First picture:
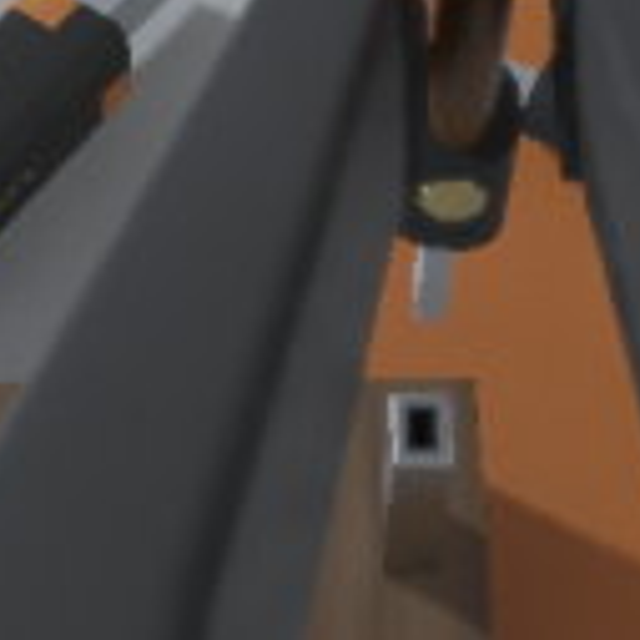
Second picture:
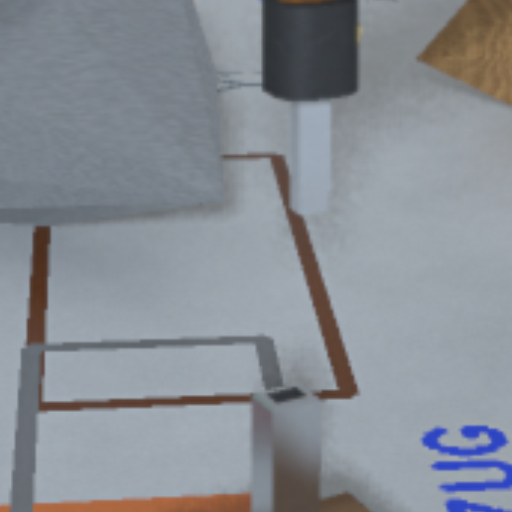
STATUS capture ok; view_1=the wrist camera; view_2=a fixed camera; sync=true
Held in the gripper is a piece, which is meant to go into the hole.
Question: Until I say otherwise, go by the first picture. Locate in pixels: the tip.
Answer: (429, 300)
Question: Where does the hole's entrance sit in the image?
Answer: (421, 428)
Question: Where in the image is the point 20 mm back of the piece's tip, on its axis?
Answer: (451, 152)
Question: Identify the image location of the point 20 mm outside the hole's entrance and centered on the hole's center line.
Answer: (436, 303)
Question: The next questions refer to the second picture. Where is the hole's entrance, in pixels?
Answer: (286, 395)
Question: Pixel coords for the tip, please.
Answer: (310, 210)
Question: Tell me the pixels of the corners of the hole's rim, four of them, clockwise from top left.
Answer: (266, 394), (295, 387), (306, 395), (277, 403)
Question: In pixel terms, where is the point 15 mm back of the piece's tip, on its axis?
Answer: (310, 88)
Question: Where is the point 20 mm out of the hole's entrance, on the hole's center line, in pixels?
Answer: (288, 243)
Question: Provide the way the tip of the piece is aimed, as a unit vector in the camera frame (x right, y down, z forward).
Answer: [-0.01, 0.95, 0.31]
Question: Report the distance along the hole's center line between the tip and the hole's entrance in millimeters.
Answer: 24.1 mm
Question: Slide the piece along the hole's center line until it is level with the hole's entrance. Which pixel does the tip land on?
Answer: (307, 394)
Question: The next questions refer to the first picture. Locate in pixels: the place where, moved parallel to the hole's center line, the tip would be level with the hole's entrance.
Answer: (412, 452)
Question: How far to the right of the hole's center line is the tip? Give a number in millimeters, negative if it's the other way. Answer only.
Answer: -0.6
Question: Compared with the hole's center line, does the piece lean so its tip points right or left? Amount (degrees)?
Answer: 1 degree left
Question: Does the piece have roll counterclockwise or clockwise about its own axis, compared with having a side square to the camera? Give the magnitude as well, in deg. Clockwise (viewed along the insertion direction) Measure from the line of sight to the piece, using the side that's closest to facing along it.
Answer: Can't tell exactly from this view: somewhere between 15 degrees clockwise and 15 degrees counterclockwise. A closer look or another angle would help.
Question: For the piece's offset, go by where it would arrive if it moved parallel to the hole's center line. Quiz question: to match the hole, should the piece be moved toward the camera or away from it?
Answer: Away from it
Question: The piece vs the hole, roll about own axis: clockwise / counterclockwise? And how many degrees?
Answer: Hard to tell from this view: somewhere between 20 degrees clockwise and 8 degrees counterclockwise. A closer look or another angle would help.
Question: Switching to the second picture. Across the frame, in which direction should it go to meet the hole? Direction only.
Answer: left
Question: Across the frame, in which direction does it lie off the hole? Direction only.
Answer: right
